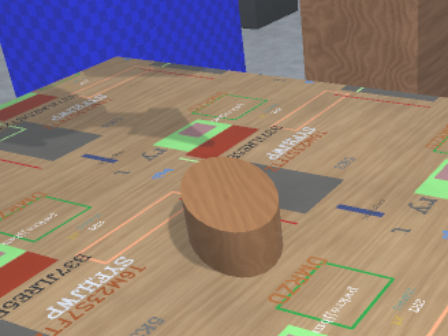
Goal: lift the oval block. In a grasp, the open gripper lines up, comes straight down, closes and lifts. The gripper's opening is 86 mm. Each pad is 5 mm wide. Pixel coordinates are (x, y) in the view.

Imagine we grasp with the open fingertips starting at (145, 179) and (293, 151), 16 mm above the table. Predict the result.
The fingers miss it, and close on air.
